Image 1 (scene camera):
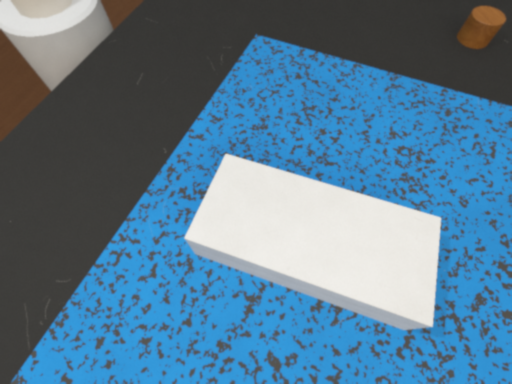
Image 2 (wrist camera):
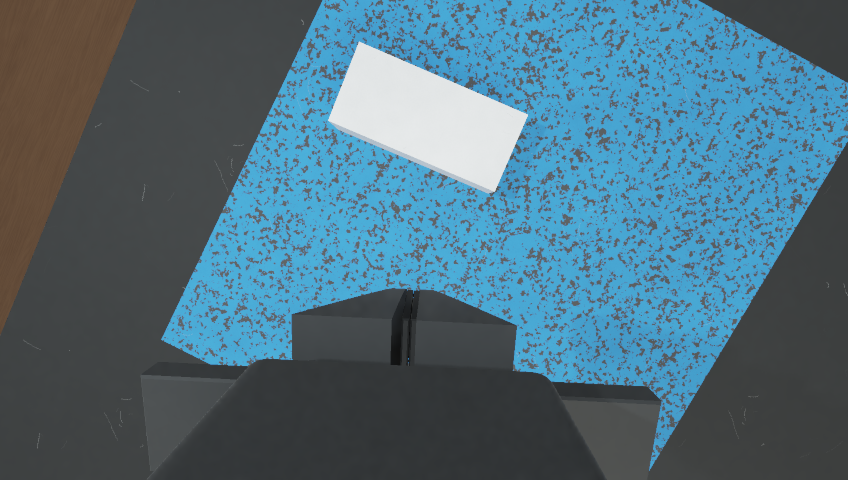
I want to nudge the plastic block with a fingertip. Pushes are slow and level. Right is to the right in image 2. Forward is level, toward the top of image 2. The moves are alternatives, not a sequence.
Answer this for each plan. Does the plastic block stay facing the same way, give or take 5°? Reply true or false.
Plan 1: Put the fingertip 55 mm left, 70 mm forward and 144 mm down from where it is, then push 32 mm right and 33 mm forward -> false
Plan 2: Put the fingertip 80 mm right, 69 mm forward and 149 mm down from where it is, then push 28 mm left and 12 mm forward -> true
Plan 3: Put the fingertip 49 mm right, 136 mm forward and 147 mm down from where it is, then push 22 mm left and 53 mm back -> false
